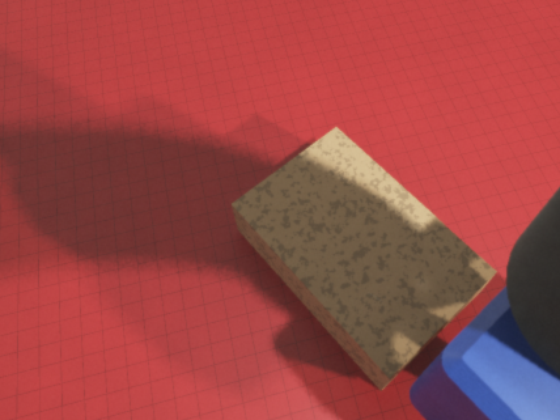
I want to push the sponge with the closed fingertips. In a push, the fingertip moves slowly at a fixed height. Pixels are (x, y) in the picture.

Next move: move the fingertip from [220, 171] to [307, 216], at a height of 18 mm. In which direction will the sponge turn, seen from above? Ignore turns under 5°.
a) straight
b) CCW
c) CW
a
